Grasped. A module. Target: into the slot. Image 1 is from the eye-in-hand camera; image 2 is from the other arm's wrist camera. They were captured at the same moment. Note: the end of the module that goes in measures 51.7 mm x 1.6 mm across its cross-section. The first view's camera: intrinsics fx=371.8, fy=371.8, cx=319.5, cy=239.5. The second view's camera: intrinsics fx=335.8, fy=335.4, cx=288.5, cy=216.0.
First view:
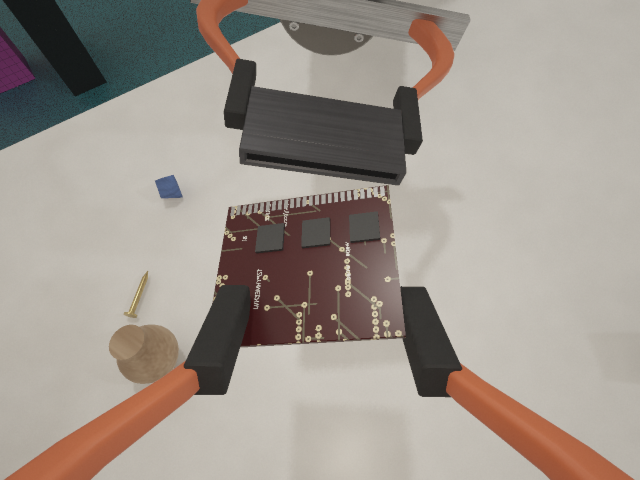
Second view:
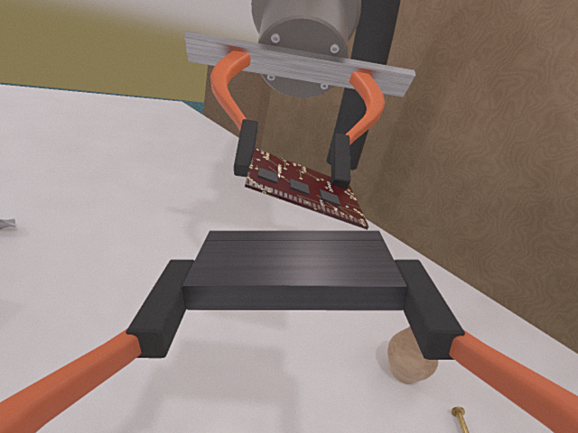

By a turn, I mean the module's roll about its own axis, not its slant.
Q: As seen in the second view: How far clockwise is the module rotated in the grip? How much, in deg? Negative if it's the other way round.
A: 12.8
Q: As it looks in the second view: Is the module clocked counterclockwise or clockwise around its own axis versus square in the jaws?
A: clockwise
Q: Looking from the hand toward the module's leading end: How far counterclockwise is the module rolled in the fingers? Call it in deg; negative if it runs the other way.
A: 12.8
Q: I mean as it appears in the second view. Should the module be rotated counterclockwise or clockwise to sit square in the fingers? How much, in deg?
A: 12.8 degrees counterclockwise
